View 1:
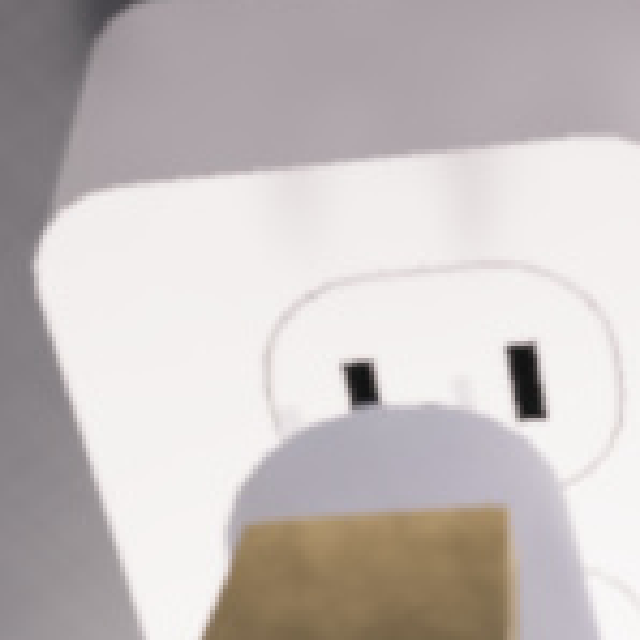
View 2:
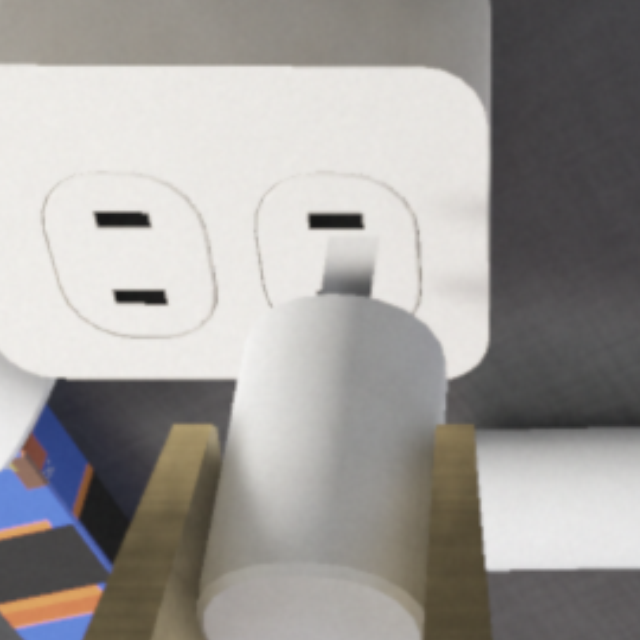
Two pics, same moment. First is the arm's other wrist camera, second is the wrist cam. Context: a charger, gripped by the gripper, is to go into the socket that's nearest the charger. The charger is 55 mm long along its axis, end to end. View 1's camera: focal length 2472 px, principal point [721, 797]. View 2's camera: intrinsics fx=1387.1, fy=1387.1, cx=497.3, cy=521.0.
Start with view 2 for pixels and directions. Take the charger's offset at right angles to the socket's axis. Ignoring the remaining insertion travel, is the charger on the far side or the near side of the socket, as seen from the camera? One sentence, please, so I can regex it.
It is on the near side.
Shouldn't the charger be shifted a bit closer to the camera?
No
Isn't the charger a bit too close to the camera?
Yes
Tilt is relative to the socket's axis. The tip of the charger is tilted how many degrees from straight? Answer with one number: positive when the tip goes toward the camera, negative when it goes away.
+7°
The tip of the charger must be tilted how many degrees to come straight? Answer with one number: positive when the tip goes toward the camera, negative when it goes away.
-7°
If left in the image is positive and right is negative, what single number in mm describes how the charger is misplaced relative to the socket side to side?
-3 mm
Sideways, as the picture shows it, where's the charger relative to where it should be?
Too far right
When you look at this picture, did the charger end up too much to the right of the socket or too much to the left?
right
